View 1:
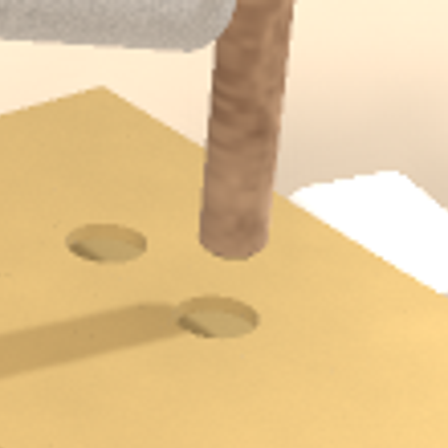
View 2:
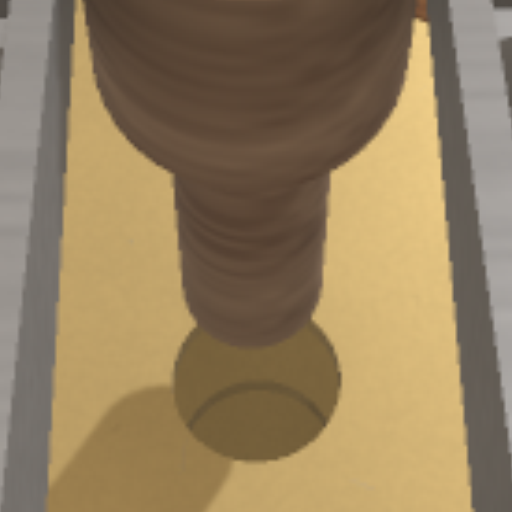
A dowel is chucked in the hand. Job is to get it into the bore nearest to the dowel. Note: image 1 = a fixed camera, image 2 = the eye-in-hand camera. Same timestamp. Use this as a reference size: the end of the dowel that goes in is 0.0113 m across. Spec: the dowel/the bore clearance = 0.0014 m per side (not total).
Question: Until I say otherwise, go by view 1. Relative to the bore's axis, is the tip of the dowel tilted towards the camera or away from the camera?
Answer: away
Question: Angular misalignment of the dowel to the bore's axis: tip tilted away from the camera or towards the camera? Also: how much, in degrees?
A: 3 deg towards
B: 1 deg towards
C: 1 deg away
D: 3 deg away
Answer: D
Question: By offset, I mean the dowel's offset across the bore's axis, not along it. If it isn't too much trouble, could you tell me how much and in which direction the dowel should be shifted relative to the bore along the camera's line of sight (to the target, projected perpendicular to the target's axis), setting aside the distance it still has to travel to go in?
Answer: 4.1 mm toward the camera
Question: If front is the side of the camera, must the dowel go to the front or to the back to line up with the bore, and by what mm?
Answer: To the front, 4.1 mm.
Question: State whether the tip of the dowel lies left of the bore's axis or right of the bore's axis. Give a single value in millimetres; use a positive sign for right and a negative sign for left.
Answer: +1.3
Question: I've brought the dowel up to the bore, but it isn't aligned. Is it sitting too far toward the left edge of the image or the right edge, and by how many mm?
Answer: The right edge, 1.3 mm
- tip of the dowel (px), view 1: x=232, y=244
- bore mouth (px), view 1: x=216, y=317
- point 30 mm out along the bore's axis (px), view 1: x=236, y=142
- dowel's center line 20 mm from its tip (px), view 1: x=244, y=128
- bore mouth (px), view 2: x=256, y=380
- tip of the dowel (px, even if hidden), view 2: x=252, y=284
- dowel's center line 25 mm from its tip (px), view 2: x=251, y=176
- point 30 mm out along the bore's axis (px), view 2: x=254, y=244
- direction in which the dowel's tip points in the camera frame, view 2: [-0.03, 0.47, 0.88]
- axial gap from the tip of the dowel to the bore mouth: 11.0 mm
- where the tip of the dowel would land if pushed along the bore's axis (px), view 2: x=253, y=331
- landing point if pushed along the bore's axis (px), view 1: x=225, y=305
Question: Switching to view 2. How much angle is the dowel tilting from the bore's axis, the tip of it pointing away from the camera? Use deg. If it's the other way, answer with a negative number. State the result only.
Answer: +3
